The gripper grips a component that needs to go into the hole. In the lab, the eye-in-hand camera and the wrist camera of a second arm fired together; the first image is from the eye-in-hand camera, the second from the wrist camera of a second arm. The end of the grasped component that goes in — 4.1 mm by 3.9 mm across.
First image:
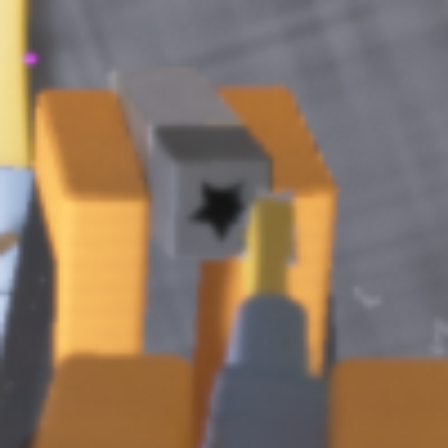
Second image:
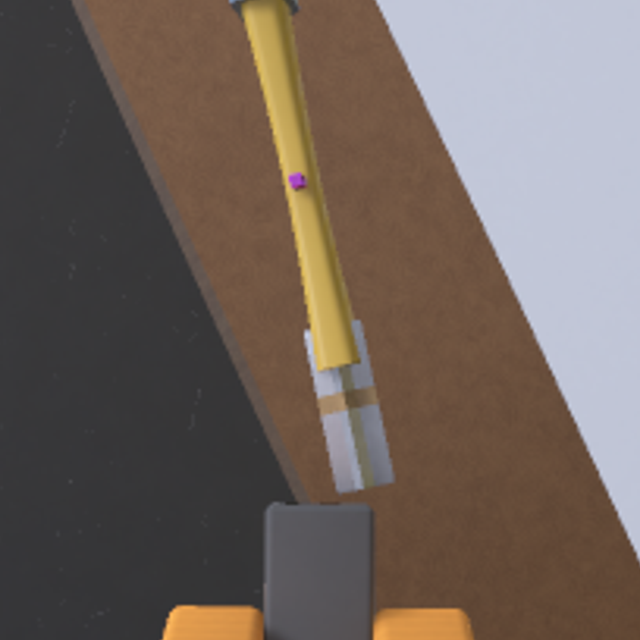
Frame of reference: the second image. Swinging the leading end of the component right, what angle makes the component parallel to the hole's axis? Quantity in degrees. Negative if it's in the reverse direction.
-12

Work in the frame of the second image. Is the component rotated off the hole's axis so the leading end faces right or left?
Right

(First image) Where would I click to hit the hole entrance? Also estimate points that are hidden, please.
[222, 208]

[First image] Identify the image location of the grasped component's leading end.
[270, 209]

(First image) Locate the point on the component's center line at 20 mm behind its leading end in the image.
[267, 288]

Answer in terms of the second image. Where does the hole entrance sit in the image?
[320, 504]

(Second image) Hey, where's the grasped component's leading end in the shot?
[367, 487]

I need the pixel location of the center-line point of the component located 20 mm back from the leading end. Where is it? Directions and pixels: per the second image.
[308, 210]

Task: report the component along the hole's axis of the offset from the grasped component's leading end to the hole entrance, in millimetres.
1.2

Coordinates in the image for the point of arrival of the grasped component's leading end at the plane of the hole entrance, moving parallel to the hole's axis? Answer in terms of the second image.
[367, 504]

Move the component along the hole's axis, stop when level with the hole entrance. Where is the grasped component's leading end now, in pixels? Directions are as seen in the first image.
[267, 205]
